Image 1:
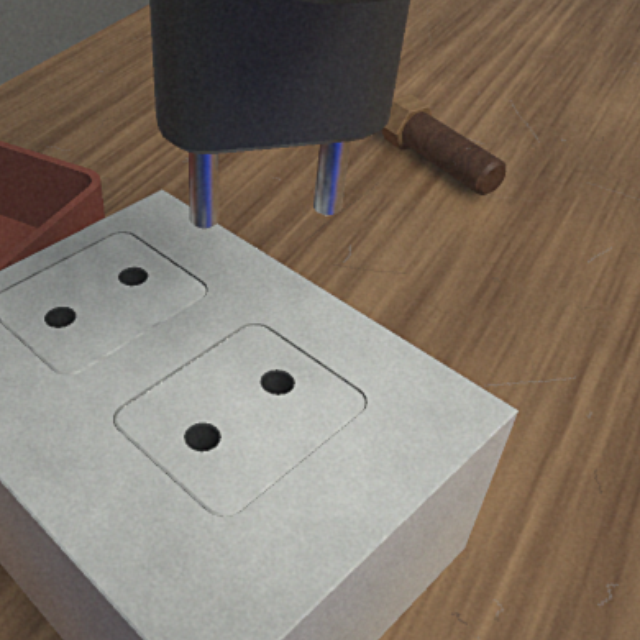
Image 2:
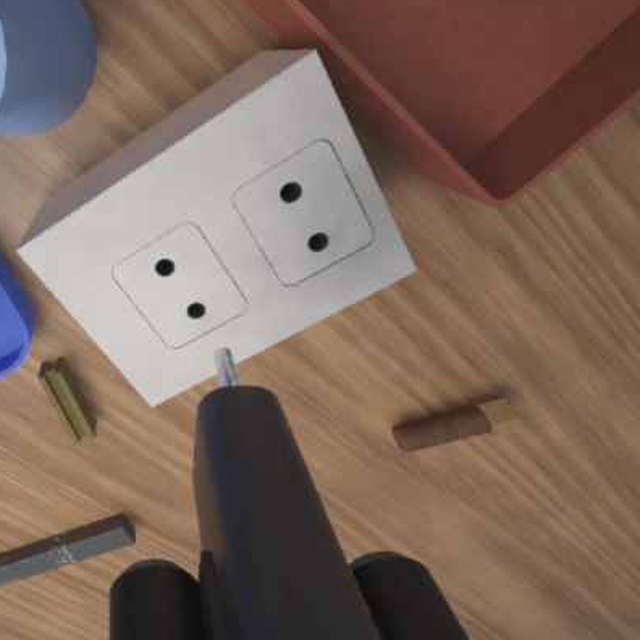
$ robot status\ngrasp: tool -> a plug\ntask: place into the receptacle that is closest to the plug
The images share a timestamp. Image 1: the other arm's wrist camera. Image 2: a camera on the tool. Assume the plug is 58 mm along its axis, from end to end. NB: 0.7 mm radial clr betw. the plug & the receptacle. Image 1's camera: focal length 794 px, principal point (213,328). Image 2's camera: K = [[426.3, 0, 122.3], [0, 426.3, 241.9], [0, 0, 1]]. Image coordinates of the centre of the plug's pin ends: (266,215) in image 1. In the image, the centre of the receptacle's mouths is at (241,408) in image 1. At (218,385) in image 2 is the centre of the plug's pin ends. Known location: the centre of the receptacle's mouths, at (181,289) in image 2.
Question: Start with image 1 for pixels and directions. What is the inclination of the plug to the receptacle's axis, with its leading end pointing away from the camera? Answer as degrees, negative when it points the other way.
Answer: 2
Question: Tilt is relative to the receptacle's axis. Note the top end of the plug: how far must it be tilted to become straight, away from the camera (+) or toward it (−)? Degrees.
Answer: 2°
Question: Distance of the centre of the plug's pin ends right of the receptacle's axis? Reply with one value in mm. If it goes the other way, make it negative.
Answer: 2.8
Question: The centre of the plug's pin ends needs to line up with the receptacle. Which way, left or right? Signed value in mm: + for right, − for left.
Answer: -2.8
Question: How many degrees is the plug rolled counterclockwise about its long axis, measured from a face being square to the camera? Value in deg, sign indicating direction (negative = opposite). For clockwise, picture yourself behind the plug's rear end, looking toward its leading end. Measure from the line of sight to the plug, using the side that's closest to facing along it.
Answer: 15
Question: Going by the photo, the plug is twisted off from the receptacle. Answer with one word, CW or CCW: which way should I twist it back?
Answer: CCW
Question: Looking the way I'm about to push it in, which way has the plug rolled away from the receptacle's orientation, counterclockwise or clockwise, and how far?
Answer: Clockwise, 33°.
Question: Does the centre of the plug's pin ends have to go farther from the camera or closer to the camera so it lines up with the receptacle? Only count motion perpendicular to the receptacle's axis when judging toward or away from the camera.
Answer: closer
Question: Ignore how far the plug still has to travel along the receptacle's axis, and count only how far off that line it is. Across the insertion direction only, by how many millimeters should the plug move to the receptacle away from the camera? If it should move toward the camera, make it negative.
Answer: -4.9 mm
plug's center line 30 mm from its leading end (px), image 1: (278,20)
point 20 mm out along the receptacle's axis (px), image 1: (243,327)
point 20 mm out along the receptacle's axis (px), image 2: (190,326)
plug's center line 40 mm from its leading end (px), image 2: (266,573)
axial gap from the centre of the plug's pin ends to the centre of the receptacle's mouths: 38.8 mm
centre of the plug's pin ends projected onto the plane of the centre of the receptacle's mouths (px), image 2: (193,300)
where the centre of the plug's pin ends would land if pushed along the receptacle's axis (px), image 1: (257,389)
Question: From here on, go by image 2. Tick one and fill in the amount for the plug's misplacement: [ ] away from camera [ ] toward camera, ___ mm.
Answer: Away from camera, 4.9 mm
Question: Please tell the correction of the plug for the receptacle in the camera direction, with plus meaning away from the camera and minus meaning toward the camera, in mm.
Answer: -4.9 mm
